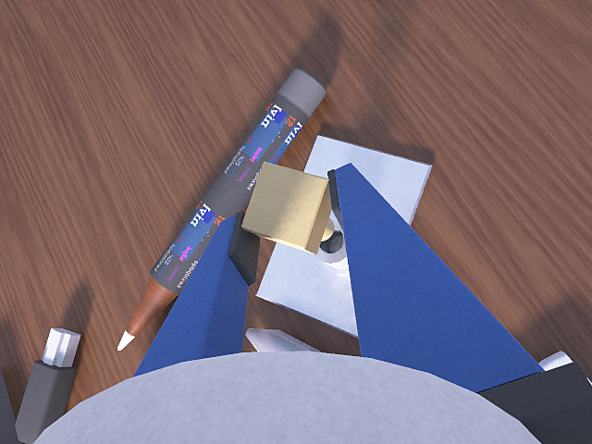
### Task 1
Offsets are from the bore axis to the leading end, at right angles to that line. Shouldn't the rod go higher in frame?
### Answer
No

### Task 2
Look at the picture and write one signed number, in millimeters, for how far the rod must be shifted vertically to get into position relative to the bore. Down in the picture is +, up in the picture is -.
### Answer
+2.5 mm
